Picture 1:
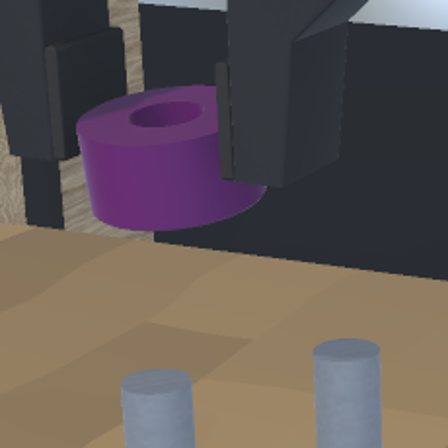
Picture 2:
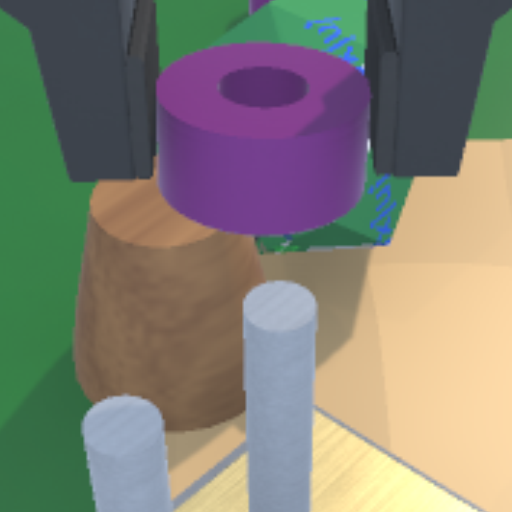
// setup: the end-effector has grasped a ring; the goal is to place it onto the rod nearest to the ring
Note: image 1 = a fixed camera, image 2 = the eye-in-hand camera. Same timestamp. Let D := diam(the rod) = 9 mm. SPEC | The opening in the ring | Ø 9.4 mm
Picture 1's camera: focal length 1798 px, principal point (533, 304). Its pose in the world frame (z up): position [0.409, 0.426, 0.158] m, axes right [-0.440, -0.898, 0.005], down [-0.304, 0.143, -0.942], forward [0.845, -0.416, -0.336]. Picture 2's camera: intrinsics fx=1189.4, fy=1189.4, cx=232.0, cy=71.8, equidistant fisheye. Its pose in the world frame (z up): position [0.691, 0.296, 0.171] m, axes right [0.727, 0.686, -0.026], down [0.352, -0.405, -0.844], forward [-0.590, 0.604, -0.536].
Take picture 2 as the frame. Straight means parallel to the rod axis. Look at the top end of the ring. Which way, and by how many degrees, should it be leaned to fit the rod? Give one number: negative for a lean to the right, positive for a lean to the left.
+2°
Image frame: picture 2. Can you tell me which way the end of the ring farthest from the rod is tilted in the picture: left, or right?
Right
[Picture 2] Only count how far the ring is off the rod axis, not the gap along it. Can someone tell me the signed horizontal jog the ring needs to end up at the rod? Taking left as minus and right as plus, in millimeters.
+1.9 mm
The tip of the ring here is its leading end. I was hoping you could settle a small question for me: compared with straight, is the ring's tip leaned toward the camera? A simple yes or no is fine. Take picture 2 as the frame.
Yes
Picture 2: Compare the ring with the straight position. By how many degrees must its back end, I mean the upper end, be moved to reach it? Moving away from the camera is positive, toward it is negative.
-7°
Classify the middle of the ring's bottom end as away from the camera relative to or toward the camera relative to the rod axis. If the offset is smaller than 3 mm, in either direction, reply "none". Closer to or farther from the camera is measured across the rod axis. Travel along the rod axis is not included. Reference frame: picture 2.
Toward
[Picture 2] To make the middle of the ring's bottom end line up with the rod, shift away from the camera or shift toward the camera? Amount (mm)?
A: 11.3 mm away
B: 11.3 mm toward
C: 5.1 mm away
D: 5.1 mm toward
C
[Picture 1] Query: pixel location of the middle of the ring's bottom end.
(179, 197)
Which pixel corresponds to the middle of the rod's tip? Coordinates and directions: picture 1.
(156, 381)
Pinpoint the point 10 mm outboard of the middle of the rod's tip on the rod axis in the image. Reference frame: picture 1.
(151, 307)
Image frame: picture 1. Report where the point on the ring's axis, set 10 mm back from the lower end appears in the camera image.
(167, 122)
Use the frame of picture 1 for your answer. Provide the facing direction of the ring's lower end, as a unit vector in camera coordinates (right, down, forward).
[0.07, 0.90, 0.43]
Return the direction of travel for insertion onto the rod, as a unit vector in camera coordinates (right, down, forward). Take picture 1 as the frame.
[-0.01, 0.94, 0.34]
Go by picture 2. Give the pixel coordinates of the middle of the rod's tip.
(279, 305)
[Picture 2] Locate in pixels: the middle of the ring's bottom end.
(261, 180)
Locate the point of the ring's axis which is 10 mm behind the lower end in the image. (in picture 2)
(263, 96)
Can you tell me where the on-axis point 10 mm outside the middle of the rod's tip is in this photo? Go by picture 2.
(279, 243)
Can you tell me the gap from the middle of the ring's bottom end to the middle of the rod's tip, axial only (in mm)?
23.2 mm
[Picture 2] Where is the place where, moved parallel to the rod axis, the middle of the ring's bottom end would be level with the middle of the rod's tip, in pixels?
(263, 335)
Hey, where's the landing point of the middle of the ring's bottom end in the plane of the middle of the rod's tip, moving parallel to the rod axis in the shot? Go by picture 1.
(190, 369)
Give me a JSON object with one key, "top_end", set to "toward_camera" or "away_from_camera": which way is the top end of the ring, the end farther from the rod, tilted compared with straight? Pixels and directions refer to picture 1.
{"top_end": "toward_camera"}
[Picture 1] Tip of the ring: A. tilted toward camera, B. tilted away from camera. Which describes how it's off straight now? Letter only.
B
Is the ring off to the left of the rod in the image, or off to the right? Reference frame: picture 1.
It's off to the right.
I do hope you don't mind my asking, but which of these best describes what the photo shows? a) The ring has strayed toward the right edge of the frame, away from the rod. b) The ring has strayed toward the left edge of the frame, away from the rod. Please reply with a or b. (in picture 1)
a
